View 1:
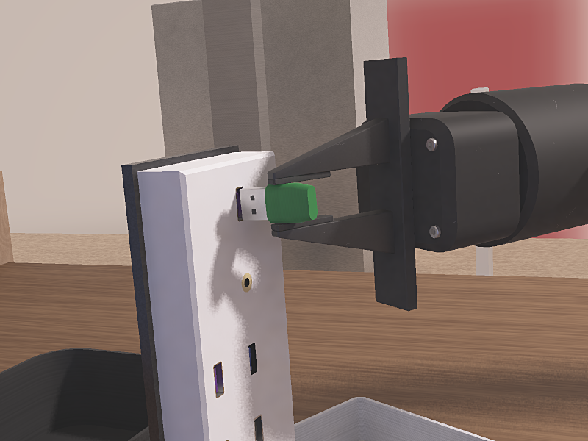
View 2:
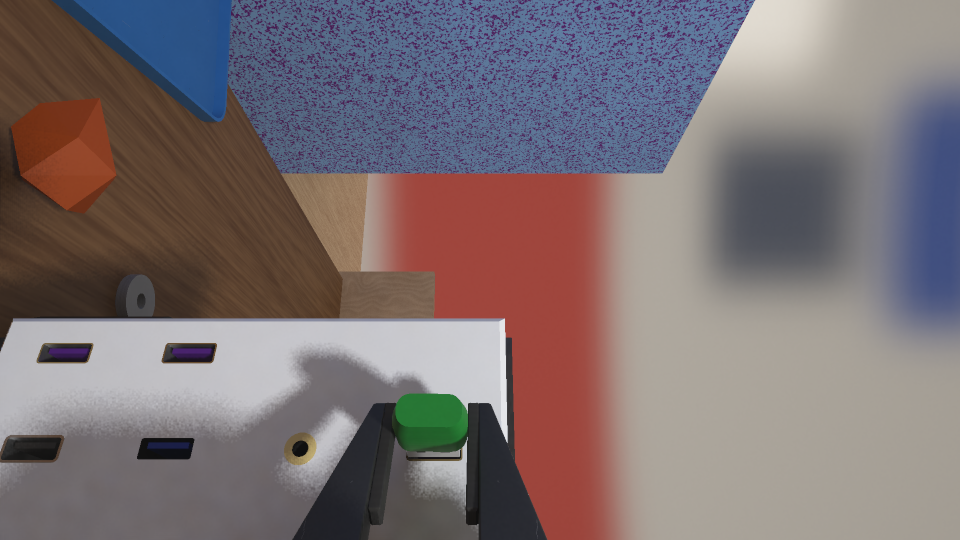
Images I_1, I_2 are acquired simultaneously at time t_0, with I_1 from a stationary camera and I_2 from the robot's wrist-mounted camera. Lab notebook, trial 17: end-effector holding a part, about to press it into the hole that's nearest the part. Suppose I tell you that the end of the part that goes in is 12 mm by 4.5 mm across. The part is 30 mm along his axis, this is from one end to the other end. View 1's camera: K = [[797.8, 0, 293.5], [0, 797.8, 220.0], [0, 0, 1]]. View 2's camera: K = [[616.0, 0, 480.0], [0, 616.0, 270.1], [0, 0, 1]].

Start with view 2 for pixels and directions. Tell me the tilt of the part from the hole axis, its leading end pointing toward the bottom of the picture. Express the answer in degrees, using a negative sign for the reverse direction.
0
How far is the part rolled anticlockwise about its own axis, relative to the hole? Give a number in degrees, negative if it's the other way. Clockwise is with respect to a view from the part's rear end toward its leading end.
0
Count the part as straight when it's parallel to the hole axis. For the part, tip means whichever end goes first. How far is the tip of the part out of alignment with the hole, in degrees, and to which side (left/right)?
2 degrees, left
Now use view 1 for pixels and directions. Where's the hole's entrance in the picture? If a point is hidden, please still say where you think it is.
[240, 203]
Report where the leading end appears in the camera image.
[243, 204]
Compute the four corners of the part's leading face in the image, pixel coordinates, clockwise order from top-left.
[238, 189], [245, 187], [248, 218], [242, 220]
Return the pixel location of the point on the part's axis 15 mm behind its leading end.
[277, 203]
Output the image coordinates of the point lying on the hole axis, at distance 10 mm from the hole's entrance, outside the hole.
[262, 204]
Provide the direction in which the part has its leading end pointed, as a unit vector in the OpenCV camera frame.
[-0.87, 0.01, 0.49]
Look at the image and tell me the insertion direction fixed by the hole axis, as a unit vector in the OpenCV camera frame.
[-0.87, -0.03, 0.50]
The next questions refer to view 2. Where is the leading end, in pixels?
[434, 447]
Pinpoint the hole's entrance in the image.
[434, 448]
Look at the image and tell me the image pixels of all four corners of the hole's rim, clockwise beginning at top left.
[408, 438], [461, 438], [460, 459], [407, 459]
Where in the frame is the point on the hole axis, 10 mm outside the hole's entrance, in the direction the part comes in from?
[431, 437]
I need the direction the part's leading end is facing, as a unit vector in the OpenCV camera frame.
[-0.03, 0.48, 0.87]
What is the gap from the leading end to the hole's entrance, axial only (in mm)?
1.4 mm
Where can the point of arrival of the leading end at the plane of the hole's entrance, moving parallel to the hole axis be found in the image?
[434, 448]
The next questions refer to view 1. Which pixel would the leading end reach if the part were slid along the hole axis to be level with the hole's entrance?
[240, 203]
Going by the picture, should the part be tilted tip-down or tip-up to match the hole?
tip-up
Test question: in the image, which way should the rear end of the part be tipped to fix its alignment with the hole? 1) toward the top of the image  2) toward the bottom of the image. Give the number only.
2
